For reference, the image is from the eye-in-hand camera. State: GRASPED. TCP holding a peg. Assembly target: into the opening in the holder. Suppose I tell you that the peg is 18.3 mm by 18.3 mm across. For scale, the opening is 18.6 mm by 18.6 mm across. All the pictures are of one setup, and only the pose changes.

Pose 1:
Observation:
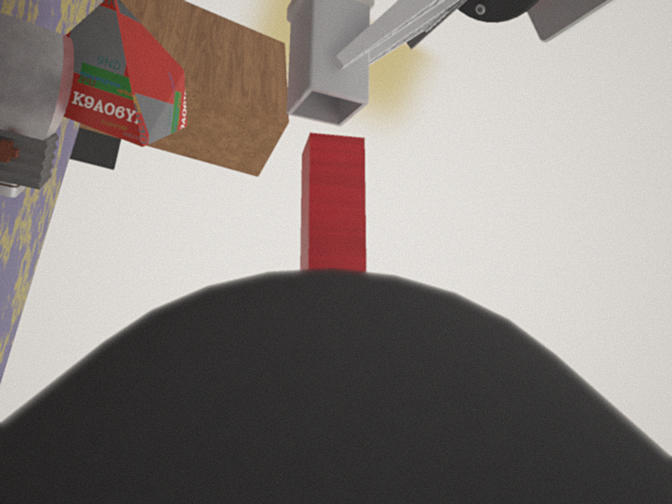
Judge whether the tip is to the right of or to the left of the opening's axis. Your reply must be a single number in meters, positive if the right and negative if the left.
0.0022
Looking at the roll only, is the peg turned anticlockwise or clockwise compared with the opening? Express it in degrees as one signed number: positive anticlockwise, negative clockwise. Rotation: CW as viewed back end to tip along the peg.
13
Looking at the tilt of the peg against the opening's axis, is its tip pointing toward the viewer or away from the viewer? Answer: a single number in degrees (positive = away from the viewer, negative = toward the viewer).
2
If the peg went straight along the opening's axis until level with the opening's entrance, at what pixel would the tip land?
(332, 110)
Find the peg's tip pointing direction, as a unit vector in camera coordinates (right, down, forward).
[0.00, -0.98, 0.19]
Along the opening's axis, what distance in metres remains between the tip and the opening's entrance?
0.0131 m

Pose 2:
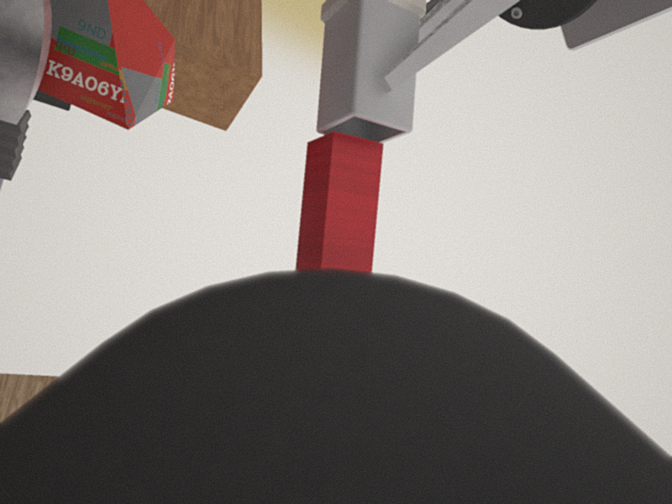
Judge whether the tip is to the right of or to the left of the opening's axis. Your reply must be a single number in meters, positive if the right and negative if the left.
-0.0056
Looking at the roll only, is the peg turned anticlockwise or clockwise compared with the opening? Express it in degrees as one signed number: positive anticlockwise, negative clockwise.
1
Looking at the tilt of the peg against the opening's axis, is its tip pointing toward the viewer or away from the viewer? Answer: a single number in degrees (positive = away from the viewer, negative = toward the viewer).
-3
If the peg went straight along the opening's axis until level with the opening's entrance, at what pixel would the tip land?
(344, 140)
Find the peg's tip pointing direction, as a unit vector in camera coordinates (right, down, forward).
[0.09, -1.00, 0.02]
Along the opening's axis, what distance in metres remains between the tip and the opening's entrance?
0.0007 m

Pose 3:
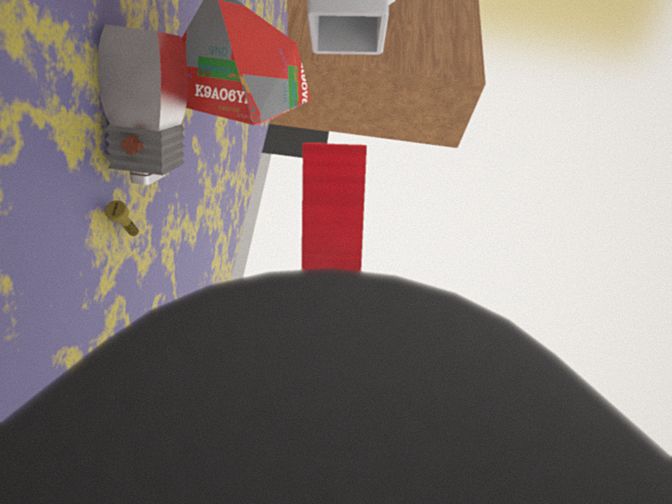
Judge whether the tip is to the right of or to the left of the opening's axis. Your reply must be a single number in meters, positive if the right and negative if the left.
-0.0027
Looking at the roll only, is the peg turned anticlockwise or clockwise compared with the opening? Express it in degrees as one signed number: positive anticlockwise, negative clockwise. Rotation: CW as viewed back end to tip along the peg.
0
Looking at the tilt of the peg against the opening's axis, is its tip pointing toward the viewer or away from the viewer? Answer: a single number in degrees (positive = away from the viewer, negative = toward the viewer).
-20
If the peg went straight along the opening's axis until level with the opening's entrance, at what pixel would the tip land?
(338, 46)
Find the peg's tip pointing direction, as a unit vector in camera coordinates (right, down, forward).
[0.03, -0.97, -0.24]
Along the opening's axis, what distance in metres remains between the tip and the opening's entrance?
0.0309 m

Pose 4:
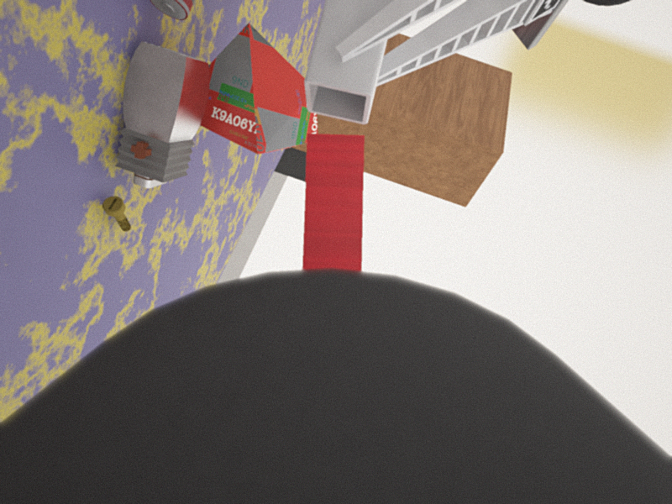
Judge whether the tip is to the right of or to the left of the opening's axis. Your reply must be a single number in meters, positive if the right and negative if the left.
0.0027
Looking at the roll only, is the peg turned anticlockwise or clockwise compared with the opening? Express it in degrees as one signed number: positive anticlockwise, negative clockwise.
0
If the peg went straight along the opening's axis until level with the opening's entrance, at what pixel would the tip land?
(344, 110)
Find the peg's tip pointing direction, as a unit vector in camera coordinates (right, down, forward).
[0.03, -0.99, 0.15]
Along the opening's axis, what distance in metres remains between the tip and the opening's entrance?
0.0131 m

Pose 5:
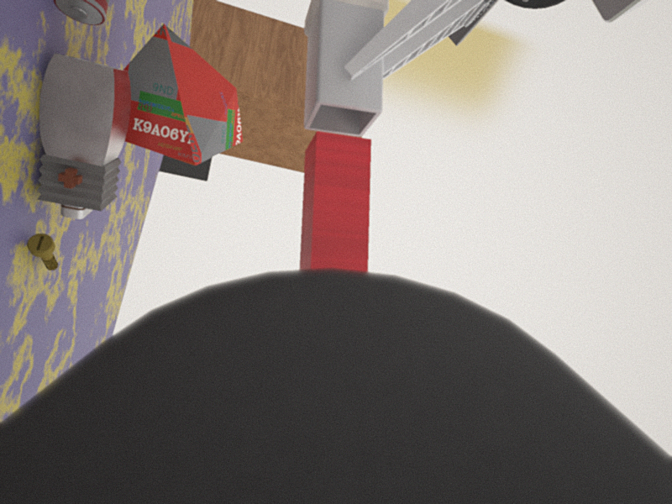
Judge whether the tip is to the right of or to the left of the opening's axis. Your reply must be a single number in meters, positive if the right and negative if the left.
-0.0013
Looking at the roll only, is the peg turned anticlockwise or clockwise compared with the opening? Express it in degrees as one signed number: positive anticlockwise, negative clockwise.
-1
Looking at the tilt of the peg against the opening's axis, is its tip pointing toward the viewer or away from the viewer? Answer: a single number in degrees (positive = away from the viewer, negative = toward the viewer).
0
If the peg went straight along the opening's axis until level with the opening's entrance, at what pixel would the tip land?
(337, 123)
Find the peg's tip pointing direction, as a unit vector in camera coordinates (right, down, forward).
[0.04, -0.99, 0.15]
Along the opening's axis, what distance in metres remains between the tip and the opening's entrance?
0.0080 m

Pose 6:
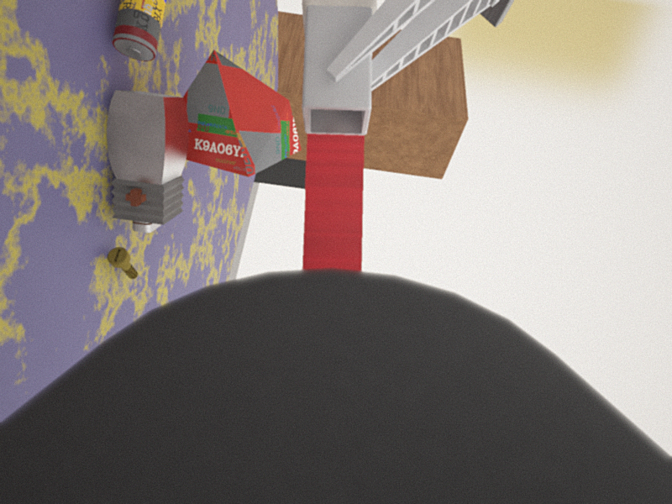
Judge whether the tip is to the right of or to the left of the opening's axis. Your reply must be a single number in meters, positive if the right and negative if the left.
0.0000
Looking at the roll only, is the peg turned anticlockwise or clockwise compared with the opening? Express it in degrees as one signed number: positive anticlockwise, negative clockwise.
0
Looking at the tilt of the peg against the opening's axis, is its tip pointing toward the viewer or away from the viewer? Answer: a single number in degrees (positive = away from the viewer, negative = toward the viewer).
0
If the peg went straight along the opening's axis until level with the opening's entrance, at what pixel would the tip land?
(336, 122)
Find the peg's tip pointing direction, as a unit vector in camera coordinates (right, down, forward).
[0.03, -0.99, 0.15]
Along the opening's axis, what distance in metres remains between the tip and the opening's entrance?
0.0083 m

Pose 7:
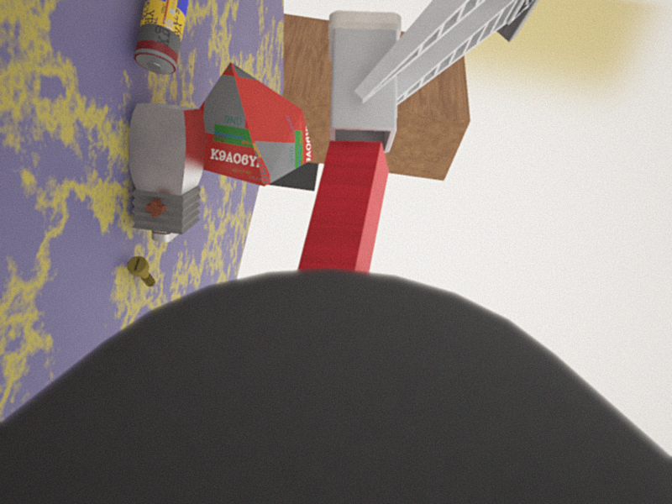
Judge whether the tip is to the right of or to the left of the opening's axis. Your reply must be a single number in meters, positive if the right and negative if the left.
-0.0003
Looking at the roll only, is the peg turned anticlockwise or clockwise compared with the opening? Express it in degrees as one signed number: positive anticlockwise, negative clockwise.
16
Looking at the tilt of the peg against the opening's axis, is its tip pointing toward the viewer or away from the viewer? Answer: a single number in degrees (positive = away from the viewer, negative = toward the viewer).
13
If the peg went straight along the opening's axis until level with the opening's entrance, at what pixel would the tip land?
(360, 144)
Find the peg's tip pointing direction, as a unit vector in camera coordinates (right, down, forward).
[0.21, -0.91, 0.35]
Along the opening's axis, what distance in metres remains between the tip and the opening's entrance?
0.0044 m

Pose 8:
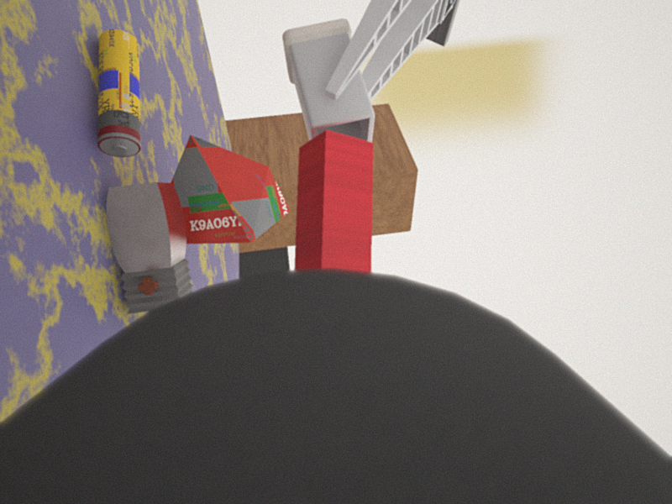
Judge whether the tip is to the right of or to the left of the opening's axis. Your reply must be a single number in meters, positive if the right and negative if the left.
-0.0032
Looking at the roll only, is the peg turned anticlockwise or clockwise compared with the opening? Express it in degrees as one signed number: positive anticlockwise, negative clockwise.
-31
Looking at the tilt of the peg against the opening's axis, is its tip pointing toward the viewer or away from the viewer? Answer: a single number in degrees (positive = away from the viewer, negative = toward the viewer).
-8
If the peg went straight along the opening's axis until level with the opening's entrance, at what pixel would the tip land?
(331, 130)
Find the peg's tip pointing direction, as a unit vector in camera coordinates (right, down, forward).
[0.03, -0.99, 0.15]
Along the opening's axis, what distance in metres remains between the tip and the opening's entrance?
0.0060 m
